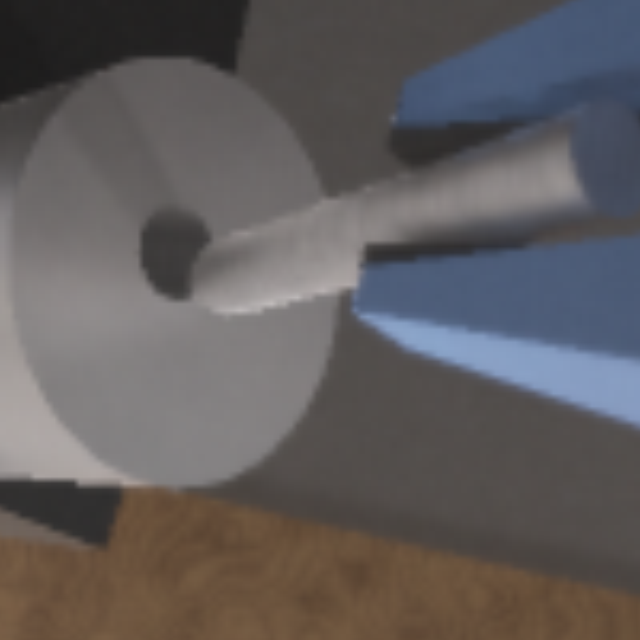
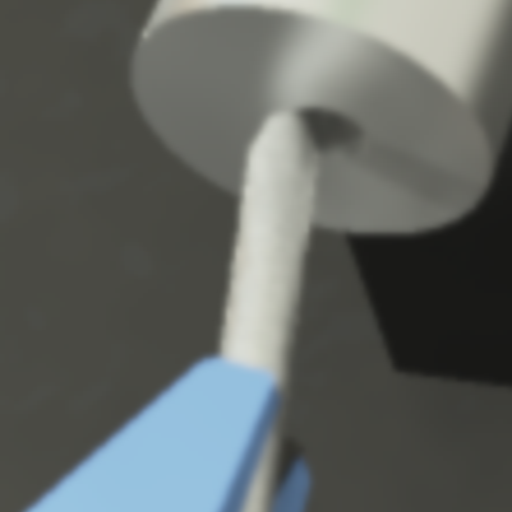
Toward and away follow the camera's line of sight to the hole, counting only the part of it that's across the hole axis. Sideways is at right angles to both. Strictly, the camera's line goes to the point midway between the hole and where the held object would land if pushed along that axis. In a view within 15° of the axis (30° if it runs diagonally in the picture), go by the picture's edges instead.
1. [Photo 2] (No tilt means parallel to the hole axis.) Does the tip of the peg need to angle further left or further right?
Further right
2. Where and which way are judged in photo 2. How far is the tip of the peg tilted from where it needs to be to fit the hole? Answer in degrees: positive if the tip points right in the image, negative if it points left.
-12°
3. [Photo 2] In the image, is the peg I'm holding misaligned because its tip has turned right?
No
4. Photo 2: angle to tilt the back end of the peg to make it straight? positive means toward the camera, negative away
-9°
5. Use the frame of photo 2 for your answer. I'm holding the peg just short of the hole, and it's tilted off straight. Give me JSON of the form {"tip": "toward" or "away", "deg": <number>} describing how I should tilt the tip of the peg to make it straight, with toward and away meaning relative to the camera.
{"tip": "toward", "deg": 9}
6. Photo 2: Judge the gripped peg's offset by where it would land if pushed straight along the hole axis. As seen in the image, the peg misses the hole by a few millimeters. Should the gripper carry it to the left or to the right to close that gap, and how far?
To the right, 3 mm
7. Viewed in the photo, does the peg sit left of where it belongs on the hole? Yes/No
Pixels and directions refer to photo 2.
Yes
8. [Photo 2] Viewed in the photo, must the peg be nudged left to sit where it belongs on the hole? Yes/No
No
